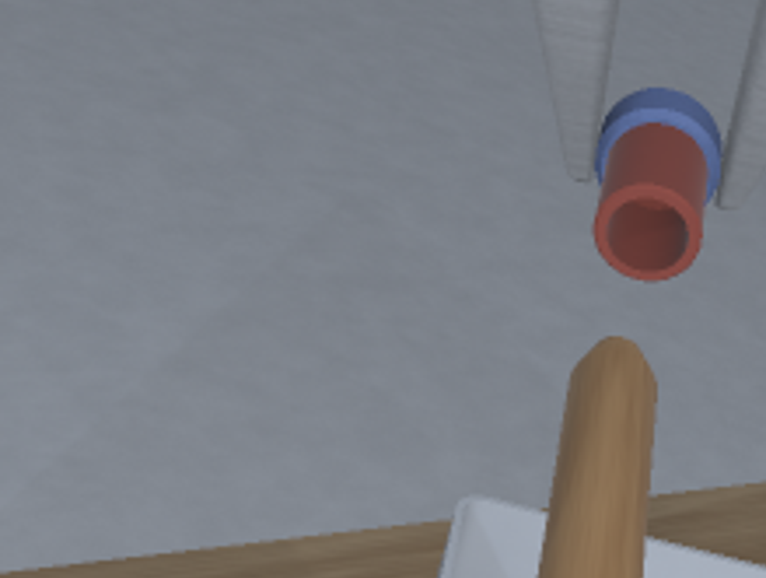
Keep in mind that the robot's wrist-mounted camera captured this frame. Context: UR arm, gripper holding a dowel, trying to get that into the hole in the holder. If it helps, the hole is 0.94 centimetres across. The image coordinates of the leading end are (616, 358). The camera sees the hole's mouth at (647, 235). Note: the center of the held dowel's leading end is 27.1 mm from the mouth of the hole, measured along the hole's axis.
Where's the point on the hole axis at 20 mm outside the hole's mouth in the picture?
(633, 329)

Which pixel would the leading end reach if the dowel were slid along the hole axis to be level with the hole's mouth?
(637, 226)

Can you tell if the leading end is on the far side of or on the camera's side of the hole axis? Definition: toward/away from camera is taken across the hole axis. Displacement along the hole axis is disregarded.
Camera's side

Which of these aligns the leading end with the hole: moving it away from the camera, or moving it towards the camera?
Away
